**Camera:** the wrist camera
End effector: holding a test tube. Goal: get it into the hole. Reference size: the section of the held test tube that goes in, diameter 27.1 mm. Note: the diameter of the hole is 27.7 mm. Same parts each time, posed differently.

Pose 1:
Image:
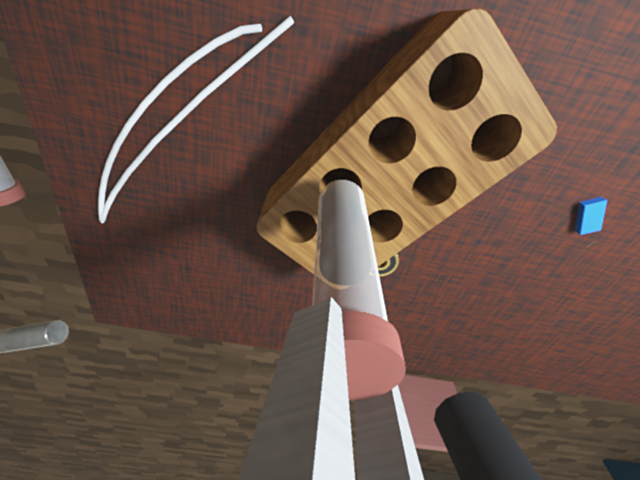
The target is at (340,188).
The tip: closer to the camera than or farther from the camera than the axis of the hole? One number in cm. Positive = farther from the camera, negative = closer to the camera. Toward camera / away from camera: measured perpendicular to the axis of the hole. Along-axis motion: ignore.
0.00
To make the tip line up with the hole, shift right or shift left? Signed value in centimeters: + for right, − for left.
0.00
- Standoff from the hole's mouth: 1.60 cm

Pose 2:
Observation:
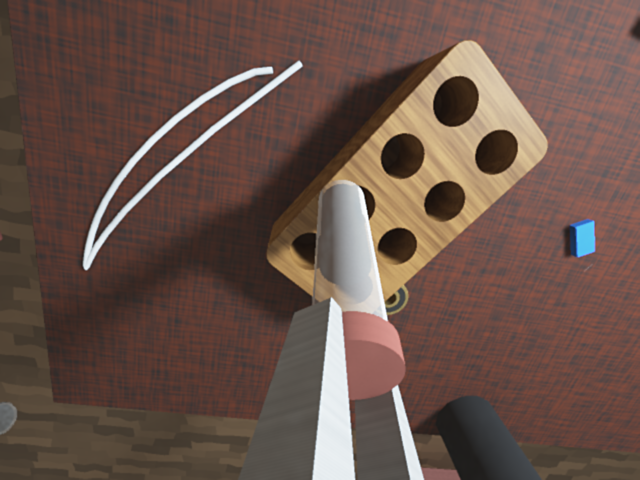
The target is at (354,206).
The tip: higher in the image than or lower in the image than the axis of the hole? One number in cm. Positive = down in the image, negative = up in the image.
-0.69
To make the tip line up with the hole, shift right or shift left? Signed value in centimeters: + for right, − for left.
1.01
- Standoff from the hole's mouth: 1.02 cm

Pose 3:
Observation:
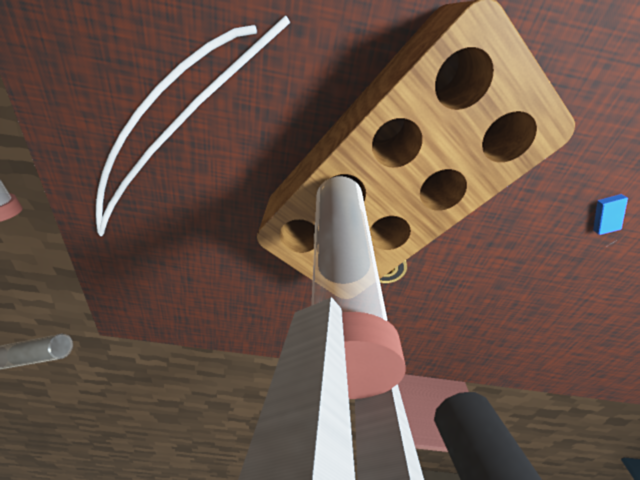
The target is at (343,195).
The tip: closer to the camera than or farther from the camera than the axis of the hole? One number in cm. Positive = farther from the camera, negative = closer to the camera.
-0.13
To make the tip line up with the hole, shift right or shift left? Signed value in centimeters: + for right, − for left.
0.28
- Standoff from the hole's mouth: 0.42 cm

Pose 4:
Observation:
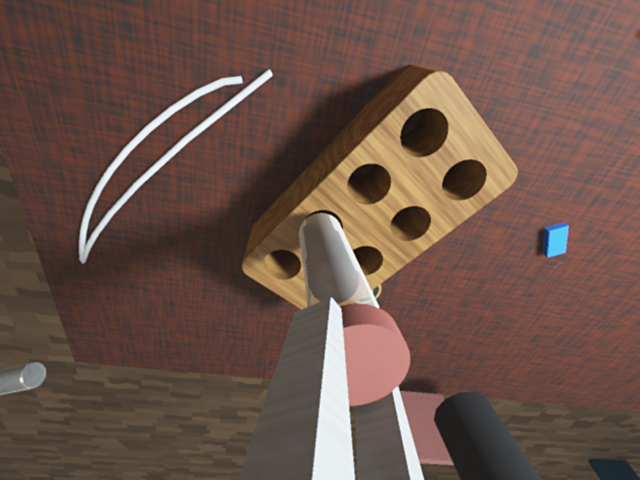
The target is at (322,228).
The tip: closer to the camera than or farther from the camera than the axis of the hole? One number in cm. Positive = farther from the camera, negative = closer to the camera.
-0.32
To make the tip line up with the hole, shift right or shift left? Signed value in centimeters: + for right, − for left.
0.18
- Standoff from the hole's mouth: 1.11 cm

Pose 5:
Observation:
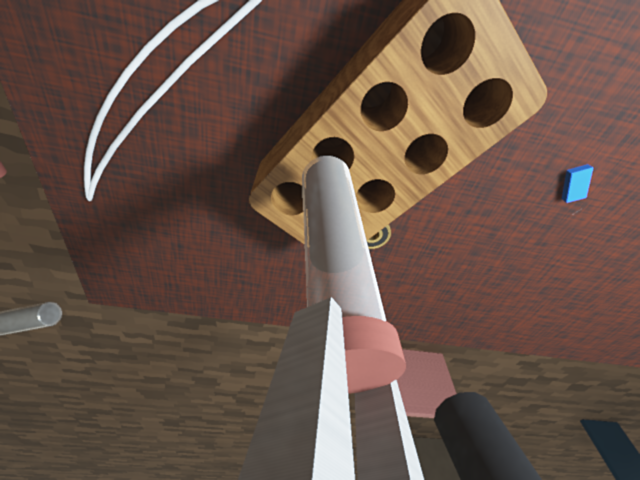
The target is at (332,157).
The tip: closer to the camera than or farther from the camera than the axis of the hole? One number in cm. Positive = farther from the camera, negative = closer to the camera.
-0.15
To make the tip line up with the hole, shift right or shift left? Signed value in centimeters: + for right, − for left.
0.53
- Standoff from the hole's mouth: 2.75 cm

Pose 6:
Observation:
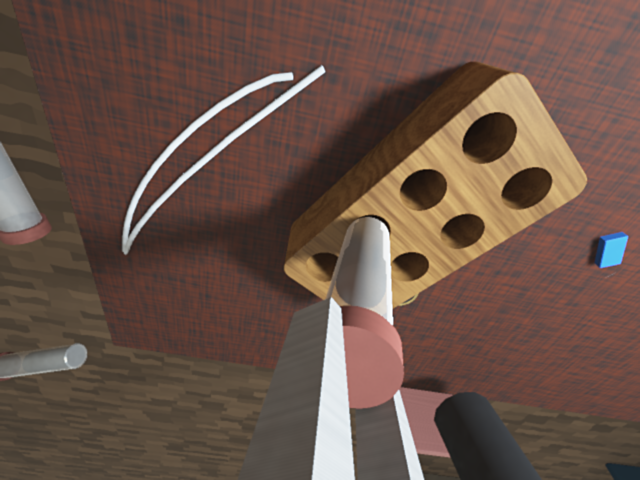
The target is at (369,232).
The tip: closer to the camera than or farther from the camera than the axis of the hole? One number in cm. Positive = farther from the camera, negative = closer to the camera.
-0.11
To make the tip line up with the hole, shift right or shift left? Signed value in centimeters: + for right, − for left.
0.18
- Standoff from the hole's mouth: 0.58 cm

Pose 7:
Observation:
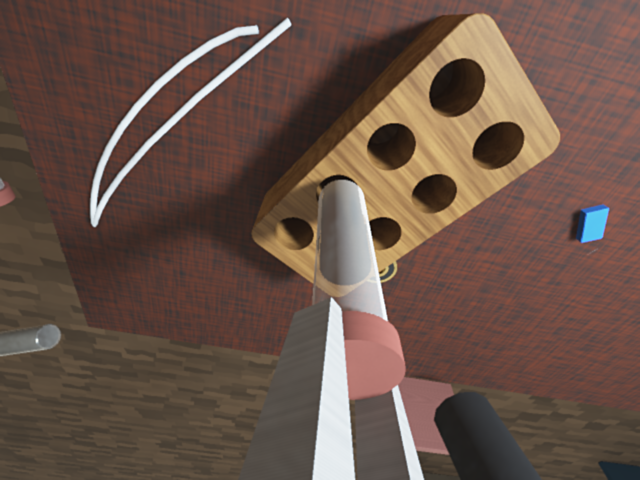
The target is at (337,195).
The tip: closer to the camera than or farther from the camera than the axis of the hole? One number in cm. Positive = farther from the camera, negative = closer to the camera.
-0.11
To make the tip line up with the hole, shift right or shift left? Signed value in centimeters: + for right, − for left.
-0.19
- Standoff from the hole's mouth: 0.87 cm

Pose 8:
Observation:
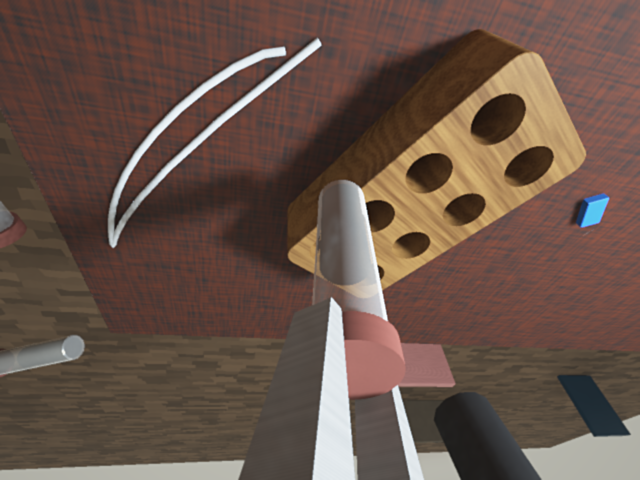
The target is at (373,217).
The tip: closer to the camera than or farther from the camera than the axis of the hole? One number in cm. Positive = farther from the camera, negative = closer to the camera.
-2.24
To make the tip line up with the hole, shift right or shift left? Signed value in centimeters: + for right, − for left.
1.69
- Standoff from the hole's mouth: 0.23 cm
